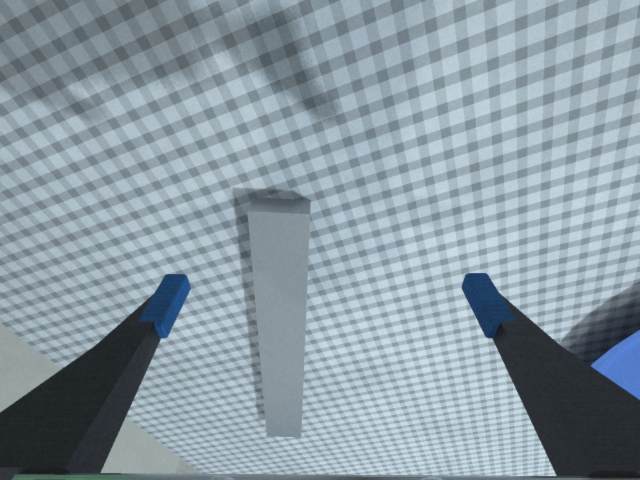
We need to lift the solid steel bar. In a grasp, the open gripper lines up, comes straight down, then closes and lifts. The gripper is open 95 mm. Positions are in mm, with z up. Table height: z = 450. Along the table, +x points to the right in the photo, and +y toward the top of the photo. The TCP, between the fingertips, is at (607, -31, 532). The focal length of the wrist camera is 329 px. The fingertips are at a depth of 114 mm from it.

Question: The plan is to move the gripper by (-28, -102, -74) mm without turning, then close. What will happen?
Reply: It swings in the fingers, since they grip too far from its center of mass.

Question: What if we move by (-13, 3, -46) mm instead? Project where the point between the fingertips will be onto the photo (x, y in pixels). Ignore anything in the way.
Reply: (297, 208)

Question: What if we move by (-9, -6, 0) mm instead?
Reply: (300, 292)

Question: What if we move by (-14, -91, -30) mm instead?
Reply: (299, 364)

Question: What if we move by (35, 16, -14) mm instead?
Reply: (424, 220)
